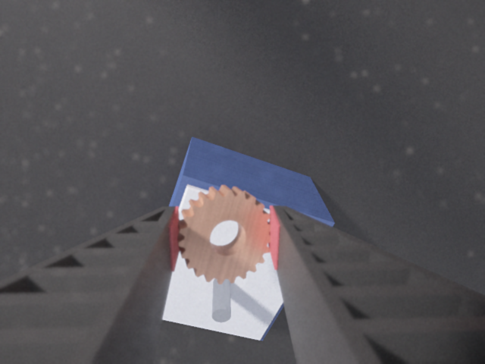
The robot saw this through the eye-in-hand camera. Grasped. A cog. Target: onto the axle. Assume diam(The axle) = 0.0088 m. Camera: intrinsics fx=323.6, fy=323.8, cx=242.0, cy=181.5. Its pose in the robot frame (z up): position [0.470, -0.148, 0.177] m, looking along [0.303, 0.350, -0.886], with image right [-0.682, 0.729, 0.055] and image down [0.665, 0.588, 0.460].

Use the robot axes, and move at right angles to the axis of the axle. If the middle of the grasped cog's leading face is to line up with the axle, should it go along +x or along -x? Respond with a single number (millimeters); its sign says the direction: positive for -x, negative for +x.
-42

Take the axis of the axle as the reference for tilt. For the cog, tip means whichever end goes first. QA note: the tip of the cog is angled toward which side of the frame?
Left

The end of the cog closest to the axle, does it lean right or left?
It leans left.

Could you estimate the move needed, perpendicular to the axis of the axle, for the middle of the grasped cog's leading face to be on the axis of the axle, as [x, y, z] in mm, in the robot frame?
[42.4, 37.2, 0.0]

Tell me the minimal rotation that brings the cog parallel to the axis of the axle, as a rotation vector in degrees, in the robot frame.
[-2, 21, 0]

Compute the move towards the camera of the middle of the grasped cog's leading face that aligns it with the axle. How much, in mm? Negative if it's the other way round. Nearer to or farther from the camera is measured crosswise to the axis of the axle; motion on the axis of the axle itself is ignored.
-56

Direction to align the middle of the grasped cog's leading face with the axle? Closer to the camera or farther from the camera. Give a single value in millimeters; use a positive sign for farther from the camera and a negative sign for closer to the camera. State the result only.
56

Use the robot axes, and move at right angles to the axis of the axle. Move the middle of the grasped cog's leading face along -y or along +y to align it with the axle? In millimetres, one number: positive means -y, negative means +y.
-37

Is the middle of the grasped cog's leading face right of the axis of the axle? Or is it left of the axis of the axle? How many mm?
0 mm

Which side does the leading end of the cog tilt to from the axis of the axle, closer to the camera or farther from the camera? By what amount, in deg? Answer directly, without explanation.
Farther, 17.7 deg
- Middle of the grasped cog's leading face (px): (221, 229)
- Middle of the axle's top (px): (221, 315)
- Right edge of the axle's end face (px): (231, 315)
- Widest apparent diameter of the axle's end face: 19 px
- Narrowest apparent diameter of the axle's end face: 13 px
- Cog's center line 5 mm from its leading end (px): (225, 233)
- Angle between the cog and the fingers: 15.4 deg
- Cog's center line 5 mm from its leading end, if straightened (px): (221, 238)
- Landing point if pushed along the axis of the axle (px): (221, 210)
